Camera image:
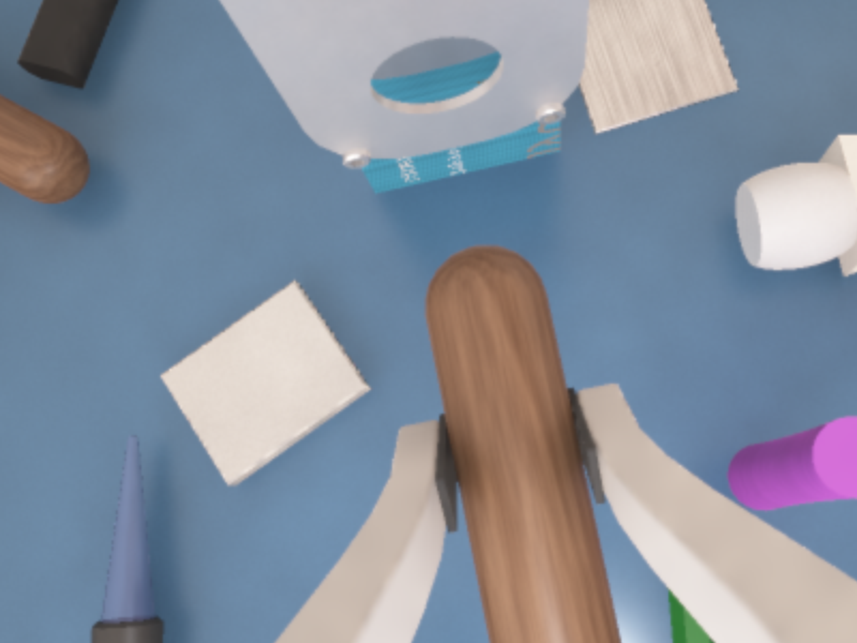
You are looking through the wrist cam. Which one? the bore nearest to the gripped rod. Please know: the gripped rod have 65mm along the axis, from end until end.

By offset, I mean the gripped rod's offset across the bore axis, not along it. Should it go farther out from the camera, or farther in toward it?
Farther in toward the camera, 9.3 mm.

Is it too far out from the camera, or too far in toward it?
Too far out from the camera, 9.3 mm.

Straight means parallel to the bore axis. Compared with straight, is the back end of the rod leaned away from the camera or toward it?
Away from the camera

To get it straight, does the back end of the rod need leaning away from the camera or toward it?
Toward the camera

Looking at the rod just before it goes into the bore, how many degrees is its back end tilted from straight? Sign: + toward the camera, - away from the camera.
-5.1°
